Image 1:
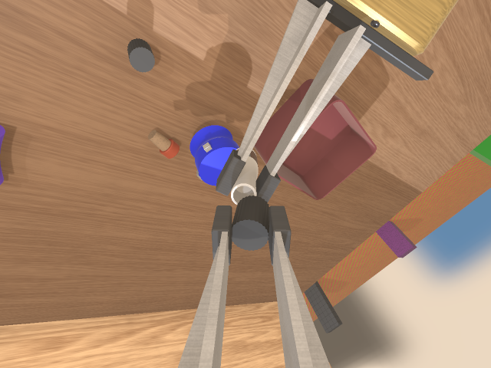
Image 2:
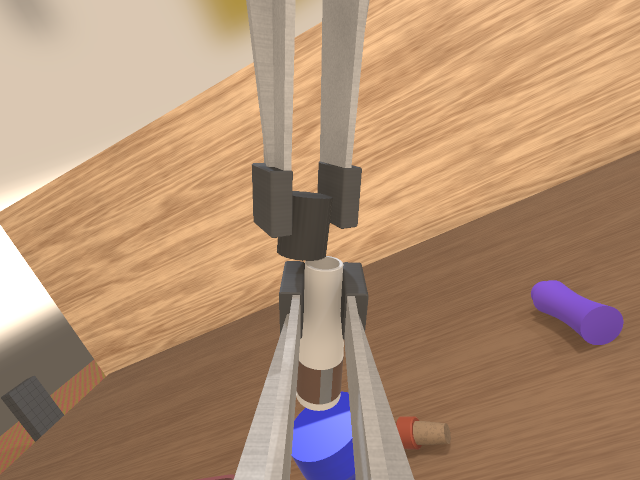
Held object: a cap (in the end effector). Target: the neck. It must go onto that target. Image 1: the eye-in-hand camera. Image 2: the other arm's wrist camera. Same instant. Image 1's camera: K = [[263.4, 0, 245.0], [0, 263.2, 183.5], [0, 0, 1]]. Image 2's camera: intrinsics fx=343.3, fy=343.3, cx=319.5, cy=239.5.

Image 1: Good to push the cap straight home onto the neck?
Not yet. Tilt the cap's rear end 7° to the right and 3° nearer to the camera, pivoting on its leading end. Shift the cap 6 mm to the left and 10 mm nearer to the camera. Then guide it straight on.
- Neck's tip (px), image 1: (243, 195)
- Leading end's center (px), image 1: (253, 210)
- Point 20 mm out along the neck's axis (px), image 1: (243, 211)
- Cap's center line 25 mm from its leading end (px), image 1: (249, 234)
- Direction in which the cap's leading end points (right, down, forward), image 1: [0.11, -0.46, 0.88]
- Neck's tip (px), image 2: (324, 262)
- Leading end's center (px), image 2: (301, 253)
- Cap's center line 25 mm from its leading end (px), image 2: (307, 198)
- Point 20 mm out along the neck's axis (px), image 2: (326, 218)
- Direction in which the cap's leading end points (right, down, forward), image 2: [-0.11, 0.97, 0.24]
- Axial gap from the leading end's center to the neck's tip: 2 mm
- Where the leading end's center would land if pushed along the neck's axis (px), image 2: (301, 256)
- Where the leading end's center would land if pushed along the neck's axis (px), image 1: (253, 208)
